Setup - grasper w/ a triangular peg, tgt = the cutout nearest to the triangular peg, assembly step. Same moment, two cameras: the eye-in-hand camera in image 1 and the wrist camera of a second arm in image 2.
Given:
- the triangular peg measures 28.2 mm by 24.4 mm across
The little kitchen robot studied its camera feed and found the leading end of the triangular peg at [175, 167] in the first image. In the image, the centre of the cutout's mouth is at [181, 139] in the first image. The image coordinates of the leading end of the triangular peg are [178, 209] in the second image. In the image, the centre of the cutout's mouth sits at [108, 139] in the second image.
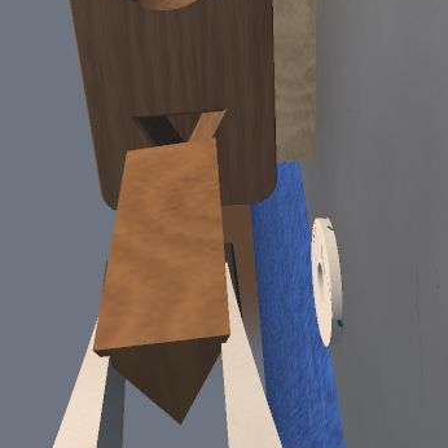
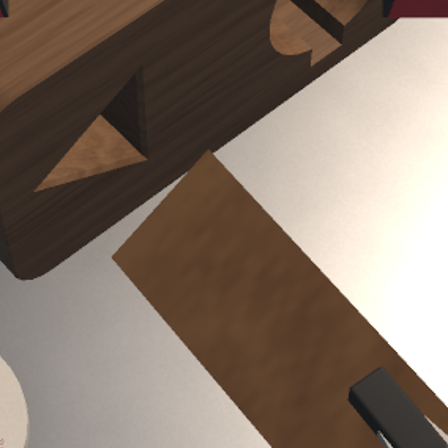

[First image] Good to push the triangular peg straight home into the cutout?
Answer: No. Tilt the triangular peg's tail end 3 degrees towards the camera, pivoting on its leading end. Turn it 4 degrees clockwise, as seen from its tail end. Shift the triangular peg 1.3 mm right and 0.8 mm towards the camera. Then guide it straight in.
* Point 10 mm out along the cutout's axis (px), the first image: [180, 150]
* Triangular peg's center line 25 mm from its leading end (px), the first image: [173, 207]
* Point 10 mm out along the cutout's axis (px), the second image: [140, 171]
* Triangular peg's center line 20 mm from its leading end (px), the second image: [243, 282]
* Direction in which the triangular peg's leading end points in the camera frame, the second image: [-0.61, -0.69, 0.39]
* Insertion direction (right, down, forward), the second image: [-0.65, -0.66, 0.37]
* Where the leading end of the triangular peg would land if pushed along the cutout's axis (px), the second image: [106, 137]
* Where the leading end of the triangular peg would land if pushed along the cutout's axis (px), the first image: [177, 141]
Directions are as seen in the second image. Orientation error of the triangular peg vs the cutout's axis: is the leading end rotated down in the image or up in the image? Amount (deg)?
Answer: 3 degrees up
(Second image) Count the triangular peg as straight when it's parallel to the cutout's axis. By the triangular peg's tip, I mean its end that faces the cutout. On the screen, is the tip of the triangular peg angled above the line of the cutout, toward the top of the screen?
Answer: Yes
